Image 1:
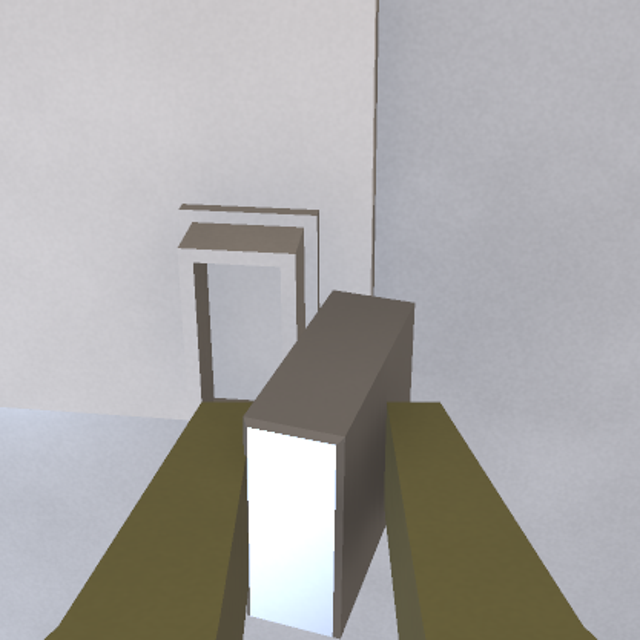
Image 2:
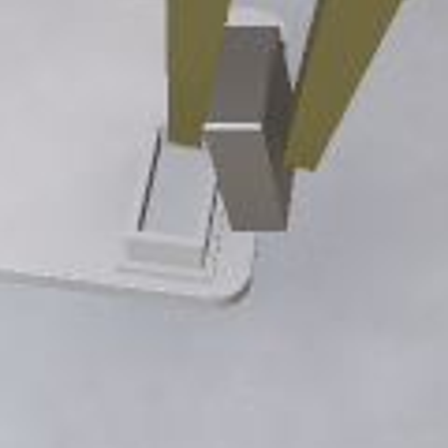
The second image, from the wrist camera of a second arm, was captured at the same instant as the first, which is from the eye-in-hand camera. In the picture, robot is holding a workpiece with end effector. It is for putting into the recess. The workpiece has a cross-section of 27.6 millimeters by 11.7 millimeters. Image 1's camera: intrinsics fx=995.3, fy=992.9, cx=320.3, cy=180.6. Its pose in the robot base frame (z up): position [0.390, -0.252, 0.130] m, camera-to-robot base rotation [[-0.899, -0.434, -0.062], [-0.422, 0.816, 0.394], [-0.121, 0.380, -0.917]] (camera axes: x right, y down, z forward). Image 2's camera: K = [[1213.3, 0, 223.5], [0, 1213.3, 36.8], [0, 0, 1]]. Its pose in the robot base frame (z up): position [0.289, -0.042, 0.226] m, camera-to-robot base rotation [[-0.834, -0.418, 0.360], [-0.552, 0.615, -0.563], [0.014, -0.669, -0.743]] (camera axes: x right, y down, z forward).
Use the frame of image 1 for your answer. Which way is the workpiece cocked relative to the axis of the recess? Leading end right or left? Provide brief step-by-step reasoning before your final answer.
Leading end at (372, 380)
30 mm back along its center line: (303, 511)
If it were straight, that would be at (352, 527)
The difference has a component of 51.6 px left
At about 8.69 px/mm, that's 51.6 / 8.69 = 5.9 mm
Its rear end leans asin(5.9 / 30) = 11° that way, so its leading end points right
=> right
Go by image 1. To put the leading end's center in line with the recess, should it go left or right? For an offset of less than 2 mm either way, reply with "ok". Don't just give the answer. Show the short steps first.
Leading end at (372, 380), recess at (240, 350)
Gap along the axis ≈ 4.4 mm
Pushed straight in, it lands at (374, 363)
Its miss has a component of 133.4 px right
Scale that way ≈ 6.77 px/mm
Offset = 133.4 / 6.77 = 19.7 mm
=> left
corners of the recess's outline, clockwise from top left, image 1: (193, 262), (280, 267), (284, 433), (203, 427)
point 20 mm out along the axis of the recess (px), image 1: (210, 432)
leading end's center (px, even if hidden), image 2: (267, 181)
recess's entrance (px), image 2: (177, 179)
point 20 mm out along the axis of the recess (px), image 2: (175, 123)
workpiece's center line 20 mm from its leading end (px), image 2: (253, 120)
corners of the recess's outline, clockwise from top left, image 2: (160, 124), (215, 131), (195, 237), (136, 230)
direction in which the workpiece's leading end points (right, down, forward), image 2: [0.17, 0.71, 0.68]
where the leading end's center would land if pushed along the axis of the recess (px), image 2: (266, 193)
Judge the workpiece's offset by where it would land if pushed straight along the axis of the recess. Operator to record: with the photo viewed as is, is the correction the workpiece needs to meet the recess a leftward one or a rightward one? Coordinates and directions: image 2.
Leftward
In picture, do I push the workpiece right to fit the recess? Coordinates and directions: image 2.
No
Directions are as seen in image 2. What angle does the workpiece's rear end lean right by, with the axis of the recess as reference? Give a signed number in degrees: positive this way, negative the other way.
-11
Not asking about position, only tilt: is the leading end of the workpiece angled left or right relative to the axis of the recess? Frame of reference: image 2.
right
